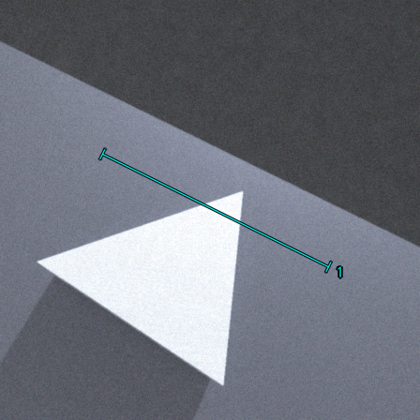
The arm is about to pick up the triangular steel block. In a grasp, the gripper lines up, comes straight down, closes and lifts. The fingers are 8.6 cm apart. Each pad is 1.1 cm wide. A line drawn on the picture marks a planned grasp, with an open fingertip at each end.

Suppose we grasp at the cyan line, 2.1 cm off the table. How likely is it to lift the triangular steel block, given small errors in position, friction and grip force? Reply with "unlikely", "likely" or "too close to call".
unlikely
